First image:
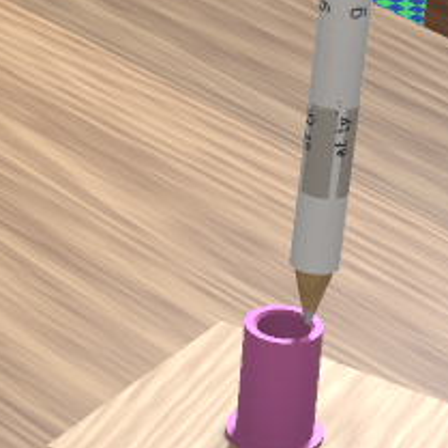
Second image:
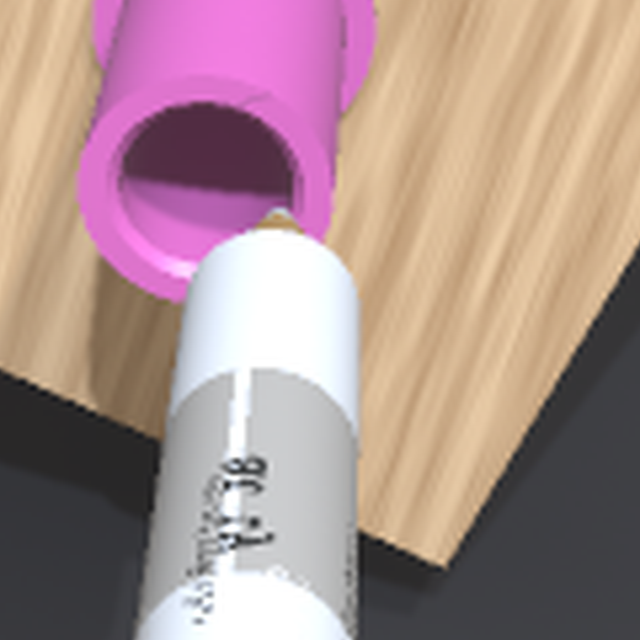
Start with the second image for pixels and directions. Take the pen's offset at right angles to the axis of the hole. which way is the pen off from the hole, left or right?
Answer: right

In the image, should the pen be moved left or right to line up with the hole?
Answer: Left

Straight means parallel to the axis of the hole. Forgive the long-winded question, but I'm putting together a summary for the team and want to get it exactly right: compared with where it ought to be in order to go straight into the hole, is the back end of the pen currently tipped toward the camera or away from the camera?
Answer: Toward
